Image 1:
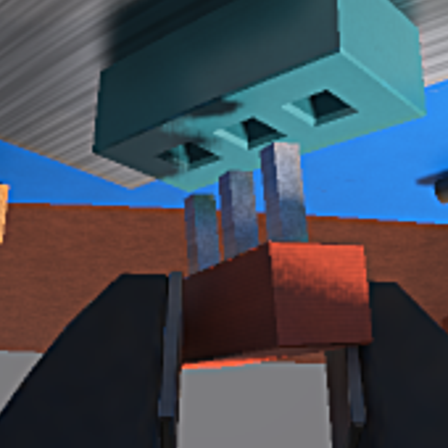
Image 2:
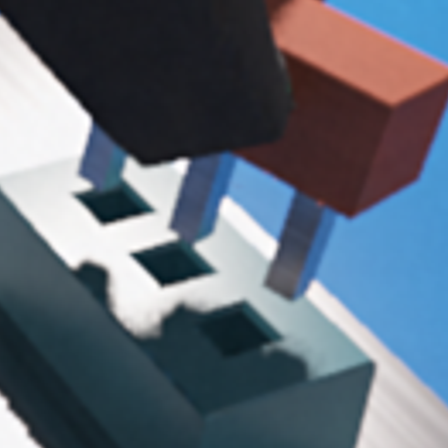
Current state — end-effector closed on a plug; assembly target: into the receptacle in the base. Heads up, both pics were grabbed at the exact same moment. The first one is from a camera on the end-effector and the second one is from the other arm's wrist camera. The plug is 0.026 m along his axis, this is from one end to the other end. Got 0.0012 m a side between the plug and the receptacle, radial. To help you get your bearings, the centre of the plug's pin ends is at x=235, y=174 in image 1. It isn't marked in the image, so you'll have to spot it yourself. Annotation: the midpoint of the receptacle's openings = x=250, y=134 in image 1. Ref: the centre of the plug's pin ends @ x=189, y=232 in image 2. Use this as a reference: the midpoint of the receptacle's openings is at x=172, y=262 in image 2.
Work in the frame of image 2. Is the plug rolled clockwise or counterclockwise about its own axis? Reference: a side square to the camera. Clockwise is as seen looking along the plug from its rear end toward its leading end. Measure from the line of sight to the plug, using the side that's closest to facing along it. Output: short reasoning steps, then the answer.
Across its leading end, its midline runs from x=85, y=171 to x=300, y=297
Square to the camera, that would run from x=60, y=193 to x=320, y=271
So it's rolled about 26° clockwise
Answer: Clockwise
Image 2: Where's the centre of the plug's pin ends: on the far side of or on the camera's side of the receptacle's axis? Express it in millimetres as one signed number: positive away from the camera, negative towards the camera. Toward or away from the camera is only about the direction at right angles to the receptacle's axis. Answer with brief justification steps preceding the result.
Image 2: leading end at x=189, y=232, receptacle at x=172, y=262
Image 1: leading end at x=235, y=174, receptacle at x=250, y=134
Let g be the gap along the axis, d the offset away from image 2's camera, and s the offset to the right in image 2
s ≈ 1.3 mm
In image 2 it looks 3.3 mm out along the axis: 0.81 g + 0.59 d = 3.3
In image 1 it looks -2.0 mm across the axis (right is positive): 1.0 d + 0.06 s = -2.0
Solving: g = 5.6 mm, d = -2.1 mm
Answer: -2.1
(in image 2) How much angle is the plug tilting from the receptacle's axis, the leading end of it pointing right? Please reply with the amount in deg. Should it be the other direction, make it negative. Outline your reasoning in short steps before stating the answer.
Leading end at x=189, y=232
10 mm back along its center line: x=215, y=147
If it were straight, that would be at x=202, y=149
The difference has a component of 13.4 px right
At about 10.18 px/mm, that's 13.4 / 10.18 = 1.3 mm
Its rear end leans asin(1.3 / 10) = 7° that way, so its leading end points left
Answer: -7
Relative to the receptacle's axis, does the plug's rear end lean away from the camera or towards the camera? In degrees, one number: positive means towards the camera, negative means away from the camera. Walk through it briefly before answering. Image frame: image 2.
If it were straight, the plug would be seen about 55° from end-on
It's seen about 61° from end-on
Its rear end leans 61 - 55 = 6° away from the camera, so its leading end points towards the camera
Answer: -6
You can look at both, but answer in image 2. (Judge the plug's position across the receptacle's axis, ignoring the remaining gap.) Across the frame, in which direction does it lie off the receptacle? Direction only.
right
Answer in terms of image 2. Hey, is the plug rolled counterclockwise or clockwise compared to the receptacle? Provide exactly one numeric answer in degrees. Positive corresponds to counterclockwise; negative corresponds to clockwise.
21
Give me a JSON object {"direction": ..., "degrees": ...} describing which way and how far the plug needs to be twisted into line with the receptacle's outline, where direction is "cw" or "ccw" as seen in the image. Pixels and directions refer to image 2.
{"direction": "cw", "degrees": 21}
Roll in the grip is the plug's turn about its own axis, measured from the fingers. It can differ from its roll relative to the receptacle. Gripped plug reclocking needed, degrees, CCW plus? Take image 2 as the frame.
+25°
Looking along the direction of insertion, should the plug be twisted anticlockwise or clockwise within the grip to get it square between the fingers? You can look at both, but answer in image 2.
anticlockwise
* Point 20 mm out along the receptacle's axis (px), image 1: x=248, y=270
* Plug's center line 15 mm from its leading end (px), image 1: x=244, y=280
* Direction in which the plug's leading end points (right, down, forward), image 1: [-0.07, -0.99, 0.11]
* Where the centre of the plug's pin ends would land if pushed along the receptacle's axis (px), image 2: x=183, y=276
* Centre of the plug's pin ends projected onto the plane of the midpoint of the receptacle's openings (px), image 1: x=235, y=138
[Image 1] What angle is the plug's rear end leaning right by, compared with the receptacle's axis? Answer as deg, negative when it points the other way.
6
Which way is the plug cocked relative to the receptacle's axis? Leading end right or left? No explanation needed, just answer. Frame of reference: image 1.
Left
